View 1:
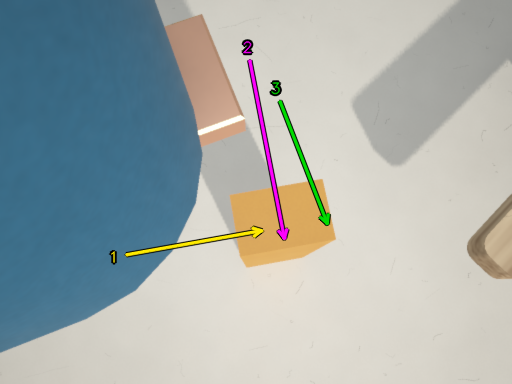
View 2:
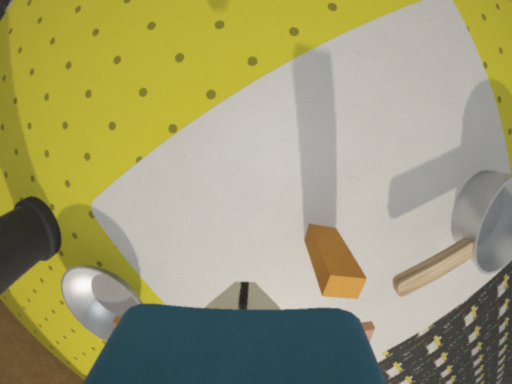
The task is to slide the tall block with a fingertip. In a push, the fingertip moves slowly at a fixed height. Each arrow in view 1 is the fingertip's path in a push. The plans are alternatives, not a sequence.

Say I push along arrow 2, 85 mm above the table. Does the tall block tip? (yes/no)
yes

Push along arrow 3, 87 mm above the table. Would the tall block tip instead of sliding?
Yes
